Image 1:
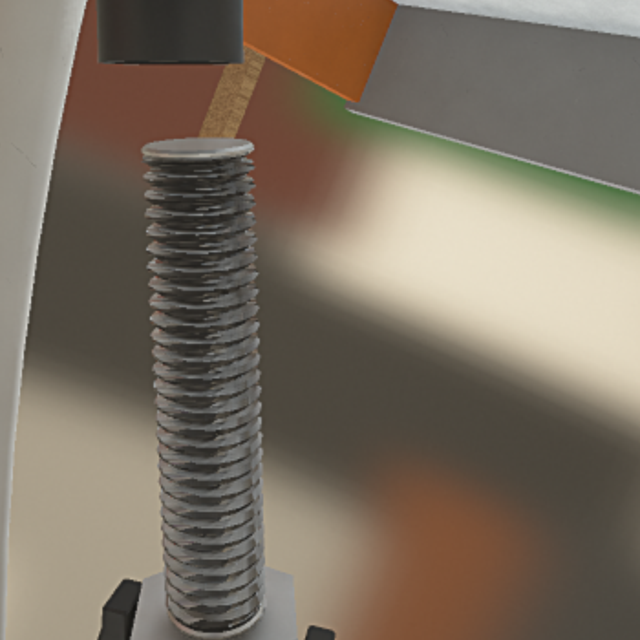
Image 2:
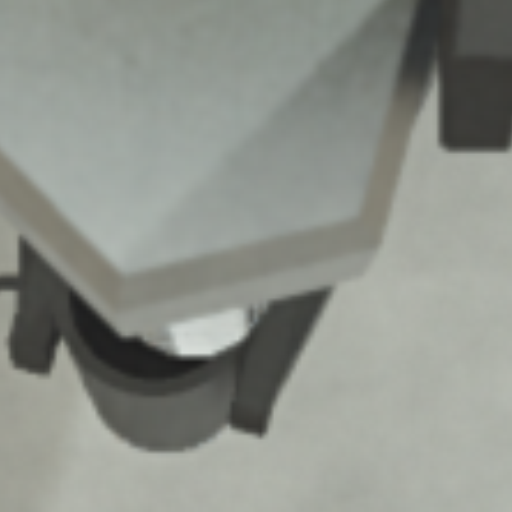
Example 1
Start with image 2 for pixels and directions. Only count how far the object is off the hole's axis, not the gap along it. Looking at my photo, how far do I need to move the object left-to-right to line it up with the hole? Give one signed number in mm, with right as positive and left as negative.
-5 mm

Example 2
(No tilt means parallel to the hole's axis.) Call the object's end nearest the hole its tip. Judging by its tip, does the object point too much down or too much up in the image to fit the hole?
up

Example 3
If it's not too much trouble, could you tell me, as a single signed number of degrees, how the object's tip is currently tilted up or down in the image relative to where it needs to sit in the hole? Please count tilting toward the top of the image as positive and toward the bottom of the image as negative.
+3°
